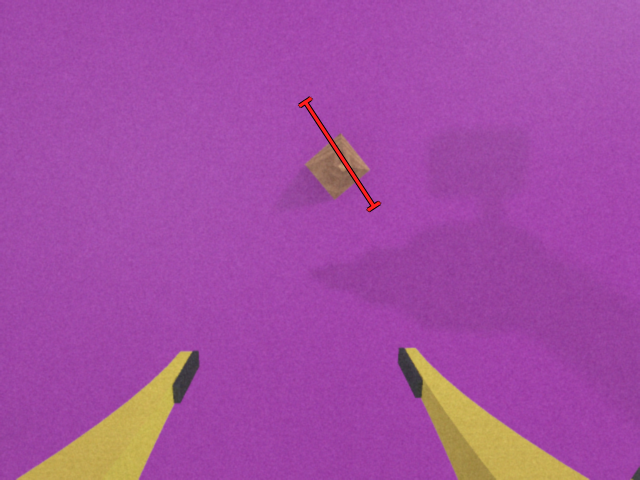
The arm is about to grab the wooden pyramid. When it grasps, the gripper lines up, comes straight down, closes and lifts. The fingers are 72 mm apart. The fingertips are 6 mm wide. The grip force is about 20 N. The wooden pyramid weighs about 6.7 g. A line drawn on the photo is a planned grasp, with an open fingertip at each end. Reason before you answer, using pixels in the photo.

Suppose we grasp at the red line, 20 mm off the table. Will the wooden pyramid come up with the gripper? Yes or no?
Open fingertips: (305, 102) and (373, 206)
Way in: clear.
The fingers overlap it by 12 mm from their tips.
Width at the pads: 14 mm
Once gripped, the pads press on it about 25° from head-on.
Weight: about 6.7 g
Center of mass: (339, 167), 3 mm horizontally from the middle of where it's gripped
The pads can hold that.
Answer: Yes
